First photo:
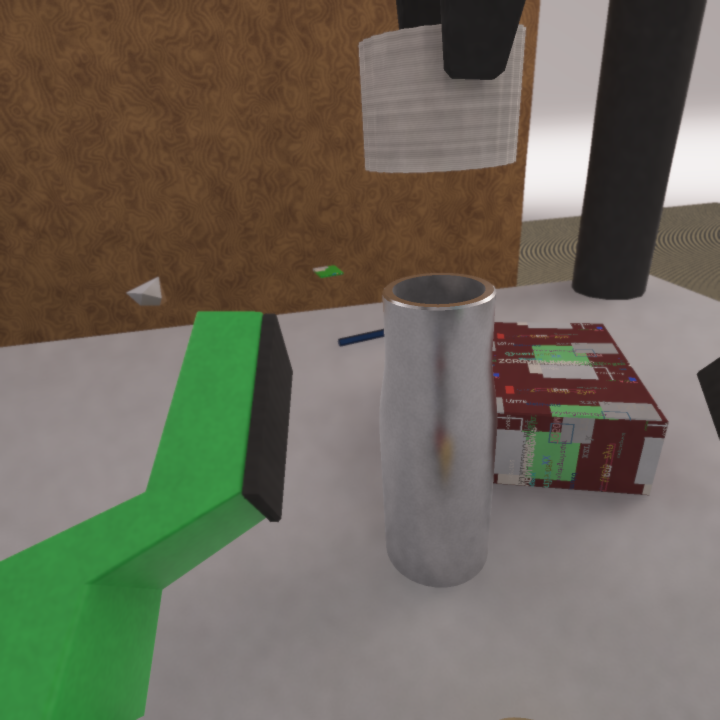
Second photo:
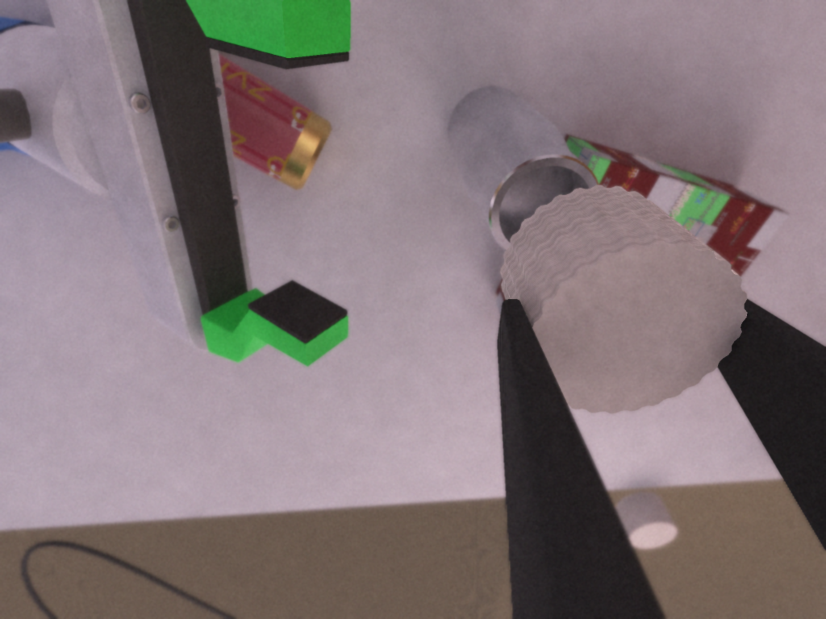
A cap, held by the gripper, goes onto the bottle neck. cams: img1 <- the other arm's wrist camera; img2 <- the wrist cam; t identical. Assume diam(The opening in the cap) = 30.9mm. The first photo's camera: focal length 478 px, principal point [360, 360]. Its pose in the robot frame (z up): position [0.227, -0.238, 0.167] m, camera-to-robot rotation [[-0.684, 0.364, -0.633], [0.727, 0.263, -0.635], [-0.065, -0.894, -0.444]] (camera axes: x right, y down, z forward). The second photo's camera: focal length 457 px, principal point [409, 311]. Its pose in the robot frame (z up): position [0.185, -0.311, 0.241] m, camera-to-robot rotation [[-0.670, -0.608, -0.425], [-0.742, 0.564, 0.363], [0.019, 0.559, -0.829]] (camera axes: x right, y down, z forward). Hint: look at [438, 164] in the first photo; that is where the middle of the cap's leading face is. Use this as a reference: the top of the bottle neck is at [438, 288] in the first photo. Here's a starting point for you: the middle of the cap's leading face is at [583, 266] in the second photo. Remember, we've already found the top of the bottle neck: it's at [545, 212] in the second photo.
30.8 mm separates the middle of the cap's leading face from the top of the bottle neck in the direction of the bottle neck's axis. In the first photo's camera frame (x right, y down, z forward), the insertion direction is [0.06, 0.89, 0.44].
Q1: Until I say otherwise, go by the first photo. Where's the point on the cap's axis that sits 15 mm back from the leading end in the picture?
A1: [439, 92]
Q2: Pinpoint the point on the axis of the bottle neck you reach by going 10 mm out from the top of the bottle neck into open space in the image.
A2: [438, 251]
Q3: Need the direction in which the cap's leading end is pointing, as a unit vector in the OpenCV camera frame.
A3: [0.06, 0.89, 0.44]
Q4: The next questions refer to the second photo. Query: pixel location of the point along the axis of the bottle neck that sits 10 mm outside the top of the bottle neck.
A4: [555, 227]
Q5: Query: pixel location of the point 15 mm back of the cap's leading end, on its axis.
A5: [610, 305]
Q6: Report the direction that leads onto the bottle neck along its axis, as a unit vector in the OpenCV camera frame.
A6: [-0.02, -0.56, 0.83]
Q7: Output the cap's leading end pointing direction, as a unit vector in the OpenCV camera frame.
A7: [-0.02, -0.56, 0.83]
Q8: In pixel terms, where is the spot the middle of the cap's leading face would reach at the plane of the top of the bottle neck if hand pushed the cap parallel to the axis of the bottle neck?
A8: [544, 211]
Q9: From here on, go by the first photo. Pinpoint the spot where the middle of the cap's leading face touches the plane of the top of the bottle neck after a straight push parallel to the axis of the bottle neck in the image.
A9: [437, 288]
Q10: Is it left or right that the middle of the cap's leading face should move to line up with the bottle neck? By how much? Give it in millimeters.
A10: 0 mm
